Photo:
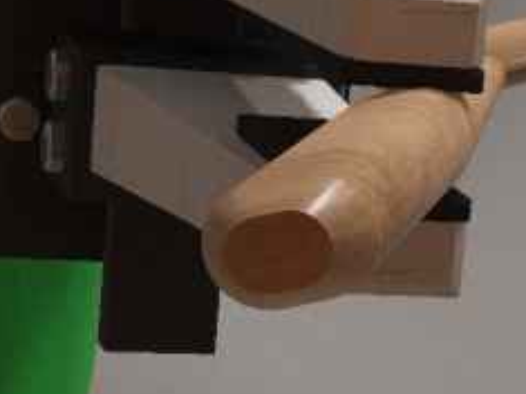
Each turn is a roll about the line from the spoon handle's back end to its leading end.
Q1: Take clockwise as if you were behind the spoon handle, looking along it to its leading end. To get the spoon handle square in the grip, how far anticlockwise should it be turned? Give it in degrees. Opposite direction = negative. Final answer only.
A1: 18.9
